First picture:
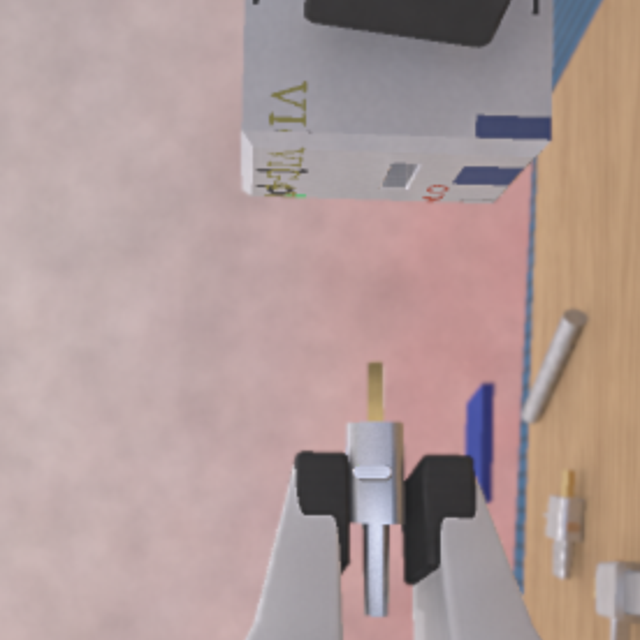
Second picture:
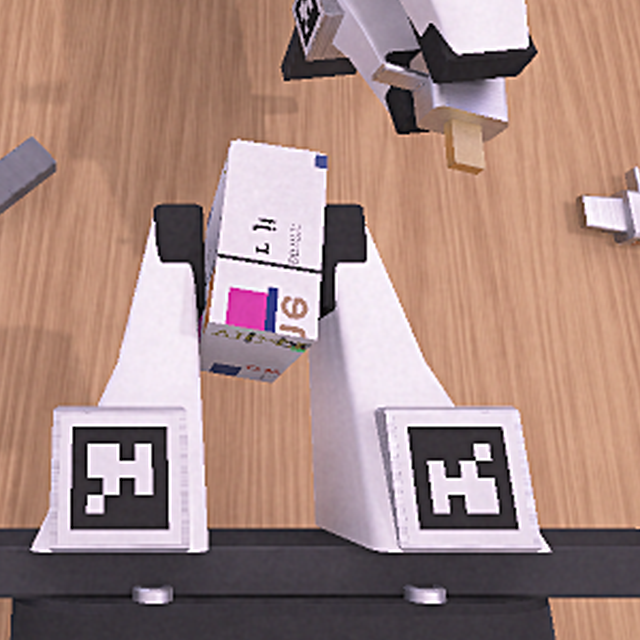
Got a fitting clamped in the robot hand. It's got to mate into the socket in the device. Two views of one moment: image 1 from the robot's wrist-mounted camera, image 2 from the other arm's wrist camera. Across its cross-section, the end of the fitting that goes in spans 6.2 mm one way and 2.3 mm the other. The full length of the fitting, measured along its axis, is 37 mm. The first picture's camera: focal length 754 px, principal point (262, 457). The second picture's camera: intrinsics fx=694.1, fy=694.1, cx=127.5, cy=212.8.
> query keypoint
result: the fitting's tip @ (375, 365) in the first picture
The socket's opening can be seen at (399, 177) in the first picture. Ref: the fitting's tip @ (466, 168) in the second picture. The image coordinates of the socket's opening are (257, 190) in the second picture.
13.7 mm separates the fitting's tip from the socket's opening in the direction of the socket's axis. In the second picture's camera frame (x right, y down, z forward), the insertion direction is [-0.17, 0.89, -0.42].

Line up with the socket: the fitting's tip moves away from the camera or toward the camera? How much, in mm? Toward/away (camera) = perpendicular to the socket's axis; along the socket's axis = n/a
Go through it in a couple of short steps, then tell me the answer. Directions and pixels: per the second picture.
The second picture: tip at (466, 168), socket at (257, 190)
The first picture: tip at (375, 365), socket at (399, 177)
Let g be the gap along the axis, d the offset away from the second picture's camera, and s the offset to the right in the second picture
s ≈ 34.9 mm
In the second picture it looks 7.5 mm out along the axis: 0.88 g - 0.46 d + 0.08 s = 7.5
In the first picture it looks -3.1 mm across the axis (right is positive): 0.88 d - 0.48 s = -3.1
Solving: g = 13.5 mm, d = 15.5 mm
Answer: Toward, 15.5 mm
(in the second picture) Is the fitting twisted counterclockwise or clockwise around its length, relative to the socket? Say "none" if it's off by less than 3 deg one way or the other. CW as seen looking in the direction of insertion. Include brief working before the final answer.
Across its tip, its midline runs from (451, 164) to (481, 172)
Matched to the socket, that would run from (449, 166) to (483, 170)
So it's rolled about 12° counterclockwise
Answer: Counterclockwise
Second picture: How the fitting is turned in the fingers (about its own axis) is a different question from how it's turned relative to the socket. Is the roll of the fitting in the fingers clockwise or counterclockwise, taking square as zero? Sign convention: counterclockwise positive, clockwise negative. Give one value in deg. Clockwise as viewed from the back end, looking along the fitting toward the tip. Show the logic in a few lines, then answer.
Across its tip, its midline runs from (451, 164) to (481, 172)
Square in the fingers, that would run from (449, 166) to (483, 170)
So it's rolled about 12° counterclockwise
Answer: 12
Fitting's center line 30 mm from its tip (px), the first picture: (376, 562)
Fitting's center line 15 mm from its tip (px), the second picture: (459, 101)
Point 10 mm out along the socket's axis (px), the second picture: (263, 141)
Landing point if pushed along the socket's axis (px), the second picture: (468, 236)
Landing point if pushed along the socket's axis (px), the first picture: (377, 277)
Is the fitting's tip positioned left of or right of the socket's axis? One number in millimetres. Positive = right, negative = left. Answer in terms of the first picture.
-2.5
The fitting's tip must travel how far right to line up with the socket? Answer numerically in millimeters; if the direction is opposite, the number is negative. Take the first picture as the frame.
2.5
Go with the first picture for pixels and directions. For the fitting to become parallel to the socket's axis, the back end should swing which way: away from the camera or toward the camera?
Away
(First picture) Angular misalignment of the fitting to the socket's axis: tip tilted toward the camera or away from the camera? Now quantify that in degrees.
Away, 2 deg
